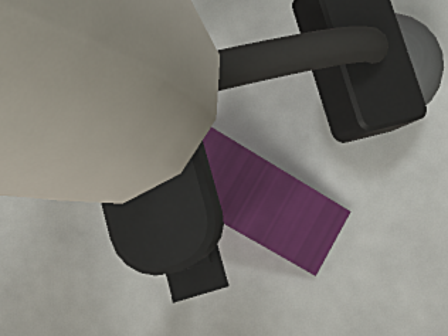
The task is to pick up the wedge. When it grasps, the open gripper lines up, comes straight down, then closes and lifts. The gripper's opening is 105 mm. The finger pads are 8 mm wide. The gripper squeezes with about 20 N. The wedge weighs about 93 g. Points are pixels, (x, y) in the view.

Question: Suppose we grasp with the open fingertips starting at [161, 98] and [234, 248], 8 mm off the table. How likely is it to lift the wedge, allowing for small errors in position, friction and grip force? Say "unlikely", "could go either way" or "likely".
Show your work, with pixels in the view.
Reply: Way in: clear.
The fingers overlap it by 31 mm from their tips.
They meet a corner or a slope.
That's too steep for friction to hold.
Answer: unlikely
